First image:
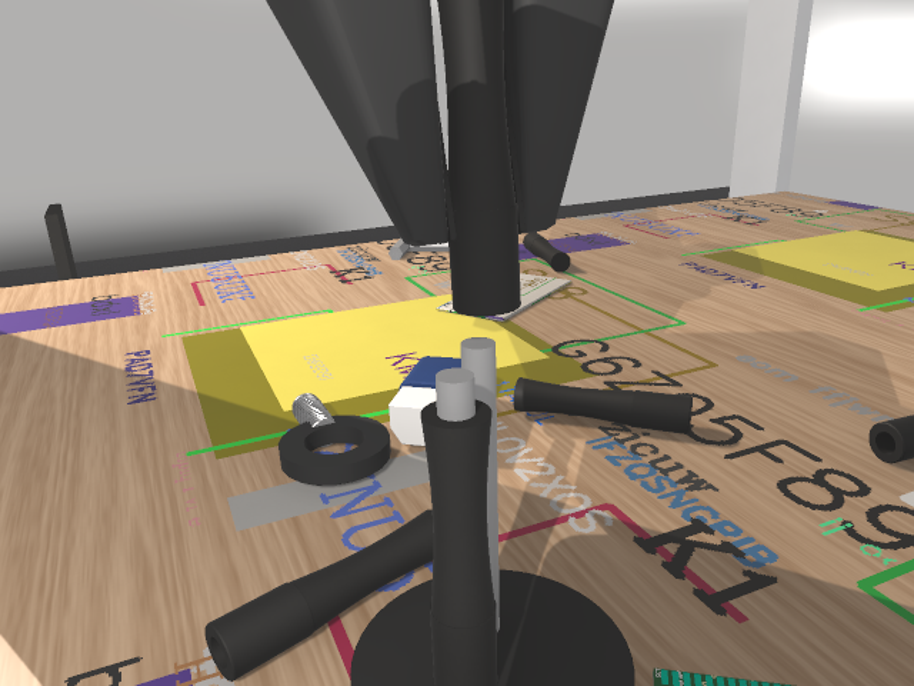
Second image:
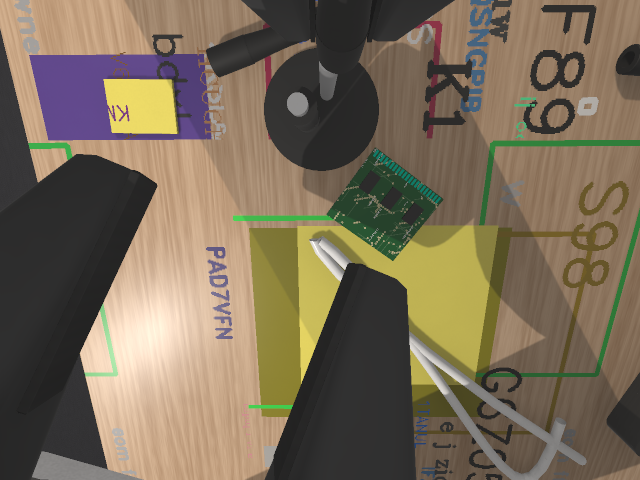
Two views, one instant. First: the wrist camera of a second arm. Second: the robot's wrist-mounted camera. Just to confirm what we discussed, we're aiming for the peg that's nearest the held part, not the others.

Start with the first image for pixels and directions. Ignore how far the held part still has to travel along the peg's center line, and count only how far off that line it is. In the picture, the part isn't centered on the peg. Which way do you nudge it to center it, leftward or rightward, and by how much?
Leftward, 2 mm
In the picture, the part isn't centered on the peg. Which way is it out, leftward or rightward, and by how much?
Rightward, 2 mm
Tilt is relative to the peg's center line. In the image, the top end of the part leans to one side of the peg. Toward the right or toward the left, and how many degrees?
Toward the left, 2°
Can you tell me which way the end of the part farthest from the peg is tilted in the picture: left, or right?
Left
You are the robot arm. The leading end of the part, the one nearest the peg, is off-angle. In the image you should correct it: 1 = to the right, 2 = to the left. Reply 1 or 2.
2
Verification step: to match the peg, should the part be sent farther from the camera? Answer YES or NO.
NO
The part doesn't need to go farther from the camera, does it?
No, it doesn't.
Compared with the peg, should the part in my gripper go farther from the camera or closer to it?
It should go closer to the camera.
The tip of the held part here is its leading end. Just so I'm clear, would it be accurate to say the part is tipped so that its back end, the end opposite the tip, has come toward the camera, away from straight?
No
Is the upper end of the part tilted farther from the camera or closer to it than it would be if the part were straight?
farther
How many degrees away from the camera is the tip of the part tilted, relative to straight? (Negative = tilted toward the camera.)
-3°
